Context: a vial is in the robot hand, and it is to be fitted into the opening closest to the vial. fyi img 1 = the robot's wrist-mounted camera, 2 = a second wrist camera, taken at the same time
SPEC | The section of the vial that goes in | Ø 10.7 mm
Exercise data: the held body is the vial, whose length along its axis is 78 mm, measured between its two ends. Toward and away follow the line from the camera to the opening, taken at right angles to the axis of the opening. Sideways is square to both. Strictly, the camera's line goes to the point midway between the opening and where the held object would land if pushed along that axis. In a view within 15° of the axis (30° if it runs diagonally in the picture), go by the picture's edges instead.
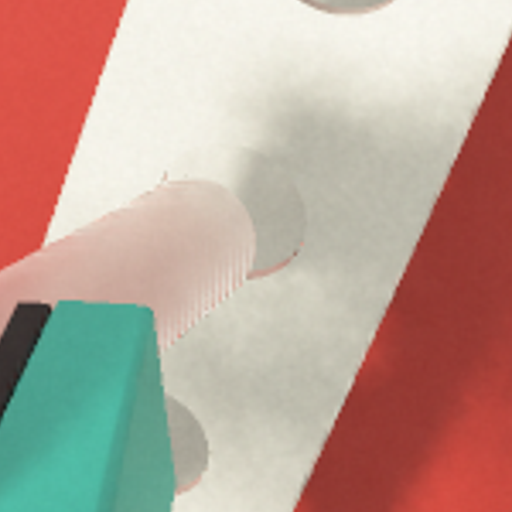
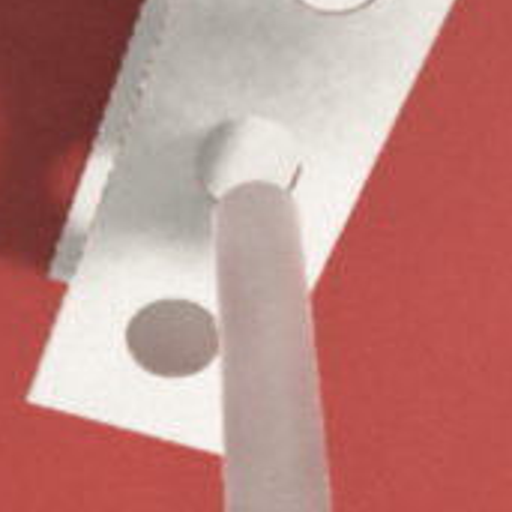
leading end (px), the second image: (256, 209)
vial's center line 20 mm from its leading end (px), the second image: (265, 334)
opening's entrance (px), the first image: (231, 212)
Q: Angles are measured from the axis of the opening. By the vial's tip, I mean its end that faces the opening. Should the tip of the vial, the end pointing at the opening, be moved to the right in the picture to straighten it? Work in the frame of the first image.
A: No
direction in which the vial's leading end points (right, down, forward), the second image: [-0.07, -0.78, 0.62]
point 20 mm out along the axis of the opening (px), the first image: (165, 326)
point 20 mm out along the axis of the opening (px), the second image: (256, 243)
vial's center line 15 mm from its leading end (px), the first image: (140, 276)
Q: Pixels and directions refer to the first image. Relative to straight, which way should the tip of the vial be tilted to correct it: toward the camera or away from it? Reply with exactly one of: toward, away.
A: toward
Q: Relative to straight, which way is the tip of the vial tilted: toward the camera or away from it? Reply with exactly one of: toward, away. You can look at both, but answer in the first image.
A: away
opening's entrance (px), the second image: (248, 165)
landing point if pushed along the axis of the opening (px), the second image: (253, 178)
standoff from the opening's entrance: 8 mm
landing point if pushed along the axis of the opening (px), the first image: (223, 193)
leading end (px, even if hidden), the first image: (197, 237)
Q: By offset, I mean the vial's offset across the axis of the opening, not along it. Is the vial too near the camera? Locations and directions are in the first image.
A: Yes
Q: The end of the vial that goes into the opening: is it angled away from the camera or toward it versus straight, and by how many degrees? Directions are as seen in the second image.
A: Toward the camera, 16.0°
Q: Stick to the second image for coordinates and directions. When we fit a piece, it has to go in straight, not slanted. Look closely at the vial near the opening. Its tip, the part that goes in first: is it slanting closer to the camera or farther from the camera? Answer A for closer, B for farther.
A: A
